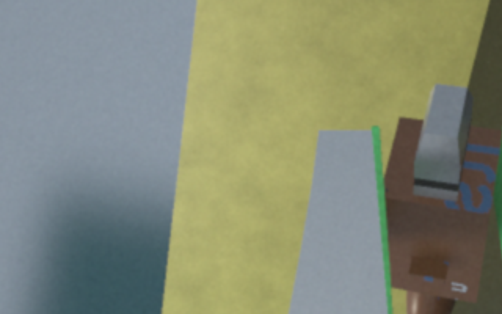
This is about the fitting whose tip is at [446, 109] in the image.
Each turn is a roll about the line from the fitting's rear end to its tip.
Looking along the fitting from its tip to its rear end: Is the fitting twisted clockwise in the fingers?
yes
